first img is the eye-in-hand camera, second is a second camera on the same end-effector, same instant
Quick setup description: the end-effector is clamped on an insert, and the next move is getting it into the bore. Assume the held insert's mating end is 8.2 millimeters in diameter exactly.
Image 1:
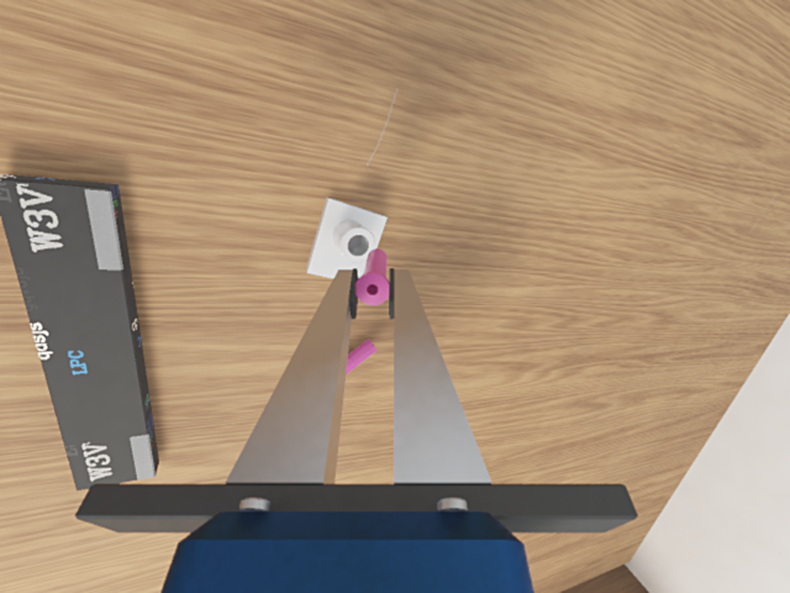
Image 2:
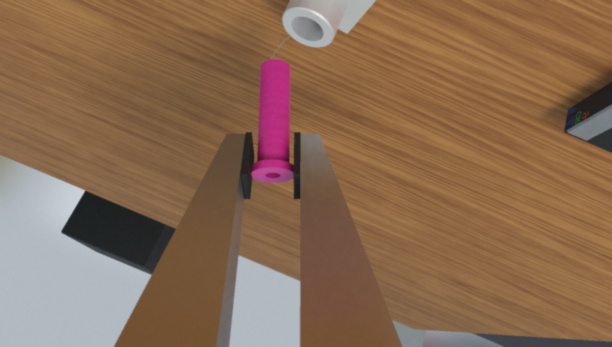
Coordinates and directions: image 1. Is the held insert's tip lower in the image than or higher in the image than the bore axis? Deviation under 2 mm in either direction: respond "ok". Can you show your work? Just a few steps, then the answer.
Tip at (377, 258), bore at (358, 245)
Gap along the axis ≈ 16.1 mm
Pushed straight in, it lands at (365, 247)
Its miss has a component of 2.3 px toward the bottom of the picture
Scale that way ≈ 2.21 px/mm
Offset = 2.3 / 2.21 = 1.0 mm
So: ok
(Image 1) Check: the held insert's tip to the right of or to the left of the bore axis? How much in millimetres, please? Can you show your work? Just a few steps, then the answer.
Tip at (377, 258), bore at (358, 245)
Gap along the axis ≈ 16.1 mm
Pushed straight in, it lands at (365, 247)
Its miss has a component of 7.2 px right
Scale that way ≈ 2.21 px/mm
Offset = 7.2 / 2.21 = 3.3 mm
So: 3.3 mm right
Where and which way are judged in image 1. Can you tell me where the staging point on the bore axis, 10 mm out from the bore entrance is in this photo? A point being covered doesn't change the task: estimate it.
(364, 252)
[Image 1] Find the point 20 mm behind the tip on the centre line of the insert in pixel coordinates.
(374, 276)
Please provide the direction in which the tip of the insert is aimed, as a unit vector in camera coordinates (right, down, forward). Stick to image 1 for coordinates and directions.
[0.00, -0.42, 0.91]
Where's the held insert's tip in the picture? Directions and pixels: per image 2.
(275, 67)
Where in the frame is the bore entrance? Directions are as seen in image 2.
(307, 29)
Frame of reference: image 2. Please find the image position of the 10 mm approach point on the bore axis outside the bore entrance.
(294, 56)
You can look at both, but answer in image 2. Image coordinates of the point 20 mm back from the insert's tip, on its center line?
(273, 133)
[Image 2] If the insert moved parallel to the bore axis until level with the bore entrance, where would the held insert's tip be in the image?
(296, 23)
